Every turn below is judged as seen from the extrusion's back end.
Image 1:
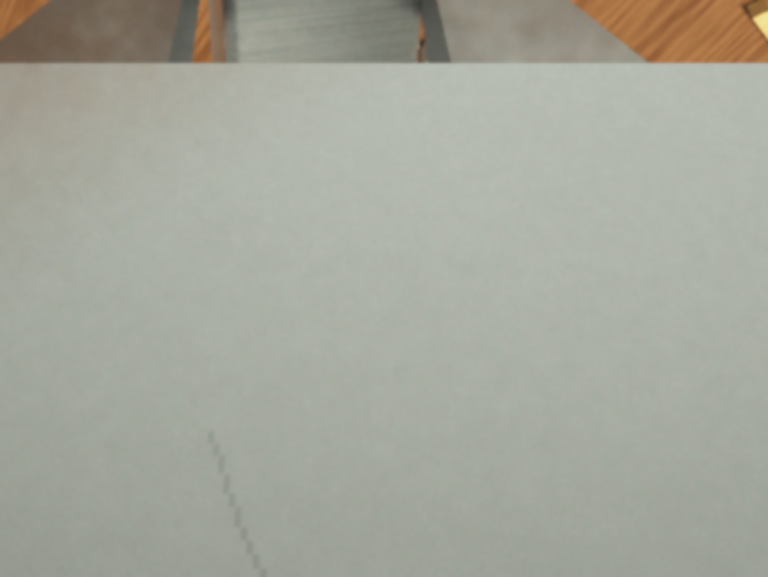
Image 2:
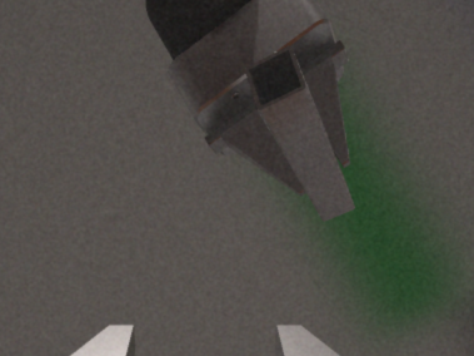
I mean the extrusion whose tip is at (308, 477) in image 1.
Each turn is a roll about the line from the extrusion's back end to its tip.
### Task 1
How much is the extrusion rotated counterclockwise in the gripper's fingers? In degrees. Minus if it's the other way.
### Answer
11
